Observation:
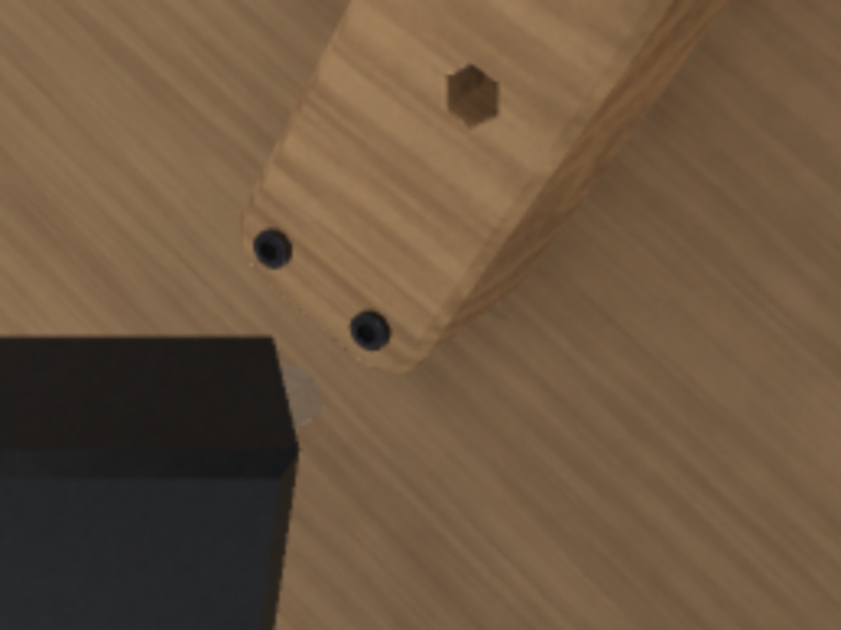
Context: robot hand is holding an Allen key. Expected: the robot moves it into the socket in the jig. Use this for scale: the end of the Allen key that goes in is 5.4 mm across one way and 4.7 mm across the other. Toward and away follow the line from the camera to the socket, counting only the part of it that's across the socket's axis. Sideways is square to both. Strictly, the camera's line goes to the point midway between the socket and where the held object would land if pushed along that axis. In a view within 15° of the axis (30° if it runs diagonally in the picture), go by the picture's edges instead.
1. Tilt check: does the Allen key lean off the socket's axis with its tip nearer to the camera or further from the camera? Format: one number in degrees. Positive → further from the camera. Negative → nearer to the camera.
0
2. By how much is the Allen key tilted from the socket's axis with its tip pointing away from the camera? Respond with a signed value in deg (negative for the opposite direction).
0
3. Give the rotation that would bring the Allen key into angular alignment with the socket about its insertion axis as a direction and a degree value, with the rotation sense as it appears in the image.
clockwise 20 deg
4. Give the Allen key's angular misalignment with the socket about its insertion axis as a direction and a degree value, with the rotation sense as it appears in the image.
anticlockwise 20 deg
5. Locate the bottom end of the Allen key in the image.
(297, 390)
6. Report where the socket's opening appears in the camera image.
(470, 96)
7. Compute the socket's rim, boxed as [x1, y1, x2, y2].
[445, 66, 497, 126]
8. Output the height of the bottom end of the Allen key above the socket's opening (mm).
32.9
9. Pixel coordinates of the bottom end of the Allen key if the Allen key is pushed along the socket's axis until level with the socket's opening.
(513, 231)
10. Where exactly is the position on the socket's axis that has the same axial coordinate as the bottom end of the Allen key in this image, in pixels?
(244, 241)
